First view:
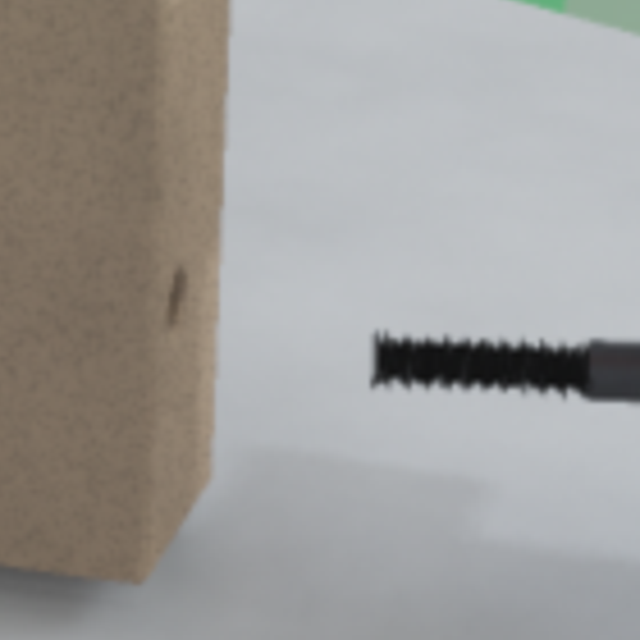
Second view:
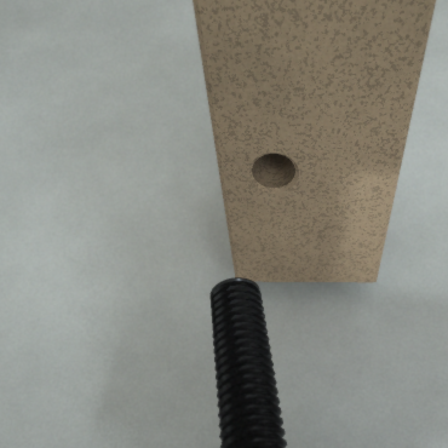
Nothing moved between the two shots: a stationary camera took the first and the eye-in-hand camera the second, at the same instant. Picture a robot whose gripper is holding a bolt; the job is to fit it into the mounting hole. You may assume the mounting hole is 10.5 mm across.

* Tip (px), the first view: (372, 359)
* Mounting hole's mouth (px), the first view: (177, 303)
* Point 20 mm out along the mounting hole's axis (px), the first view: (300, 319)
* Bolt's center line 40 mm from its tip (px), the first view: (632, 372)
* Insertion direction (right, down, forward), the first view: [-0.96, -0.14, 0.24]
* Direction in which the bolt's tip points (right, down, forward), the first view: [-1.00, -0.05, 0.08]
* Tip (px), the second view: (235, 292)
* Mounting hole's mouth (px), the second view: (273, 173)
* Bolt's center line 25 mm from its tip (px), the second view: (250, 422)
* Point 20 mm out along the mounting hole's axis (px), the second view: (270, 234)
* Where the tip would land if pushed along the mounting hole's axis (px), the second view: (247, 182)
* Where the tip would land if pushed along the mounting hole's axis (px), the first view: (166, 333)
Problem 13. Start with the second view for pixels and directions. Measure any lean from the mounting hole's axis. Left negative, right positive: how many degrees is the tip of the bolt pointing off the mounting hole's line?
-11°
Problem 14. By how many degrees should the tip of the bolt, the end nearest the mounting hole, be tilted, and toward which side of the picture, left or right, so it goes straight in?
11° to the right
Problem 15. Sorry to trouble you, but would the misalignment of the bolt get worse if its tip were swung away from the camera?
Yes
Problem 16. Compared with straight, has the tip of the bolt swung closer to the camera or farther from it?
farther
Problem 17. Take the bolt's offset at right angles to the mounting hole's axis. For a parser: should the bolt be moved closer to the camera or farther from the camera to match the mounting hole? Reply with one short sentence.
It should be moved closer to the camera.
